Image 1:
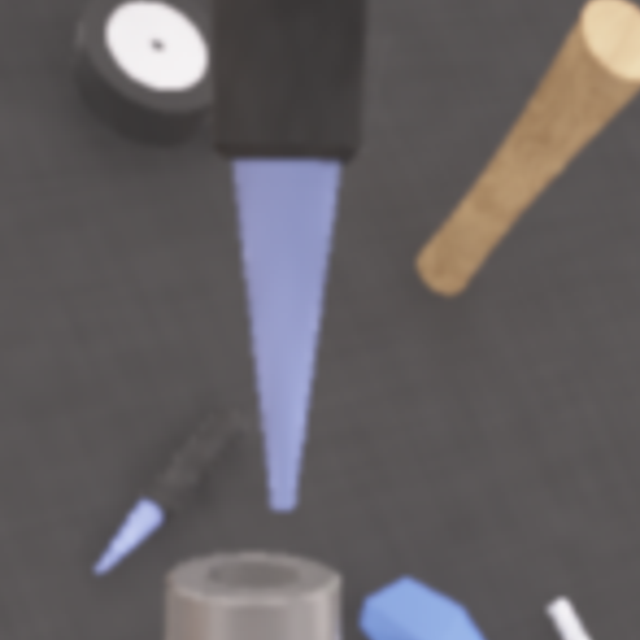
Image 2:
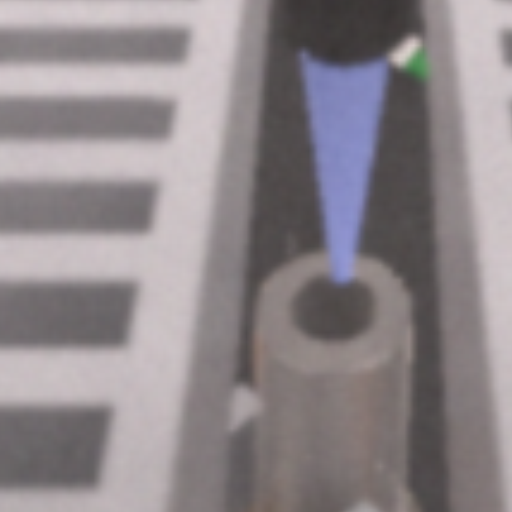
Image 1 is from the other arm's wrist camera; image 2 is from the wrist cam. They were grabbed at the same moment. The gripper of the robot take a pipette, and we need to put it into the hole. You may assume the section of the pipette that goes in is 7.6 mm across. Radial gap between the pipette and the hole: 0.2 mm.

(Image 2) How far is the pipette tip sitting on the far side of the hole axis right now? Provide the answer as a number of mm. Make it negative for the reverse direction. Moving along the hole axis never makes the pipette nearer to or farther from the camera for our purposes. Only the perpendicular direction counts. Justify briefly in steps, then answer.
Image 2: leading end at (341,276), hole at (333,307)
Image 1: leading end at (282,507), hole at (254,575)
Let g be the gap along the axis, d the offset away from image 2's camera, and s the offset to the right in image 2
s ≈ 0.7 mm
In image 2 it looks 2.4 mm out along the axis: 0.7 g + 0.71 d = 2.4
In image 1 it looks 5.4 mm out along the axis: 0.96 g + 0.19 d + 0.2 s = 5.4
Solving: g = 6.0 mm, d = -2.5 mm
Answer: -2.5
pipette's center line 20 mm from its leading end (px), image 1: (285,238)
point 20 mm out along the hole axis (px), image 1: (254,321)
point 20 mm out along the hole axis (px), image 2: (336,125)
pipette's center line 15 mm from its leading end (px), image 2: (344,136)
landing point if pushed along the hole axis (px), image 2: (340,329)
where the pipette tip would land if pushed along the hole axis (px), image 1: (281,579)
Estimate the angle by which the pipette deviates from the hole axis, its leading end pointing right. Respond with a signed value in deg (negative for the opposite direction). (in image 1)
0
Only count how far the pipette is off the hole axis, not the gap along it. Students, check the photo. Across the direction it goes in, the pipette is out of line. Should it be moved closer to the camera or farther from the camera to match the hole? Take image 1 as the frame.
Farther
